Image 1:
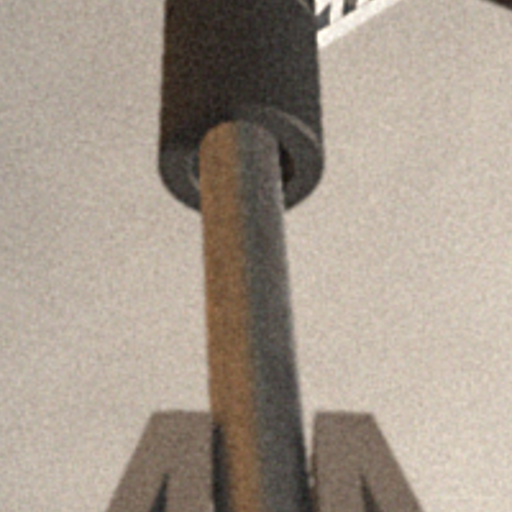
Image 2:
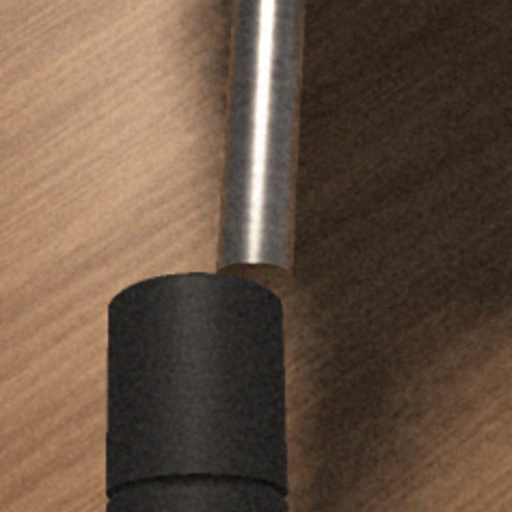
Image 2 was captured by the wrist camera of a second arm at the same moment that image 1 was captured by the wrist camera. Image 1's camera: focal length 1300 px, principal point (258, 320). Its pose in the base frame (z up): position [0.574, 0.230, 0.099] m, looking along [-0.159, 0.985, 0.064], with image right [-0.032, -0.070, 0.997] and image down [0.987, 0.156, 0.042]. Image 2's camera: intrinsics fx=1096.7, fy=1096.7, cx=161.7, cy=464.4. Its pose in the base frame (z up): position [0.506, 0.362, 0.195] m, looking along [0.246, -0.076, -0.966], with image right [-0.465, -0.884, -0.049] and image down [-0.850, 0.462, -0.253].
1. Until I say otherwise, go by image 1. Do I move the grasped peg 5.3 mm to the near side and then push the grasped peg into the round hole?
No. That move goes the wrong way. Tilt the grasped peg's back end 2.4° left and 4.0° to the far side, pivoting on its tip. Move the grasped peg 5.3 mm to the far side. Then guide it straight in.
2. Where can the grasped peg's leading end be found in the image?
(238, 151)
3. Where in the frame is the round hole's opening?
(241, 168)
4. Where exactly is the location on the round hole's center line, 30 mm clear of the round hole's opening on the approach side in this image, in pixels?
(243, 448)
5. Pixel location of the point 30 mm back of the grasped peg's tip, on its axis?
(257, 429)
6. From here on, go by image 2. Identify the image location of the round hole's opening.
(195, 306)
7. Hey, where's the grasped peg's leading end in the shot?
(254, 277)
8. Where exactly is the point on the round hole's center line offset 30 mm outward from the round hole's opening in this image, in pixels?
(192, 14)
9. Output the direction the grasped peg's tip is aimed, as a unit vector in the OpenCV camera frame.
[-0.07, 0.98, -0.20]
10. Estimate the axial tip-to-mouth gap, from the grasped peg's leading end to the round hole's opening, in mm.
3.0 mm
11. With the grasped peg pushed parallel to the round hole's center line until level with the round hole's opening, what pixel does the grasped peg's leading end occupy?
(254, 308)
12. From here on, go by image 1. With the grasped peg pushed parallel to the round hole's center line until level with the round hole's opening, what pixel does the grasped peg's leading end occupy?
(238, 127)
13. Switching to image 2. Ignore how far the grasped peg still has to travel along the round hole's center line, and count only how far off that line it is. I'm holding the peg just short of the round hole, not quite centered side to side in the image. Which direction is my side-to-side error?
Rightward.
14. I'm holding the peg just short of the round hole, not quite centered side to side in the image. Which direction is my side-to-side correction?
Leftward.
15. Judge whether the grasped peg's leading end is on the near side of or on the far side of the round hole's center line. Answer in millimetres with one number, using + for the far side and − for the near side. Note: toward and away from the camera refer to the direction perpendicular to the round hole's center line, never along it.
0.7
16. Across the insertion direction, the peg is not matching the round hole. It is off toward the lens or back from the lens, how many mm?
Back from the lens, 0.7 mm.
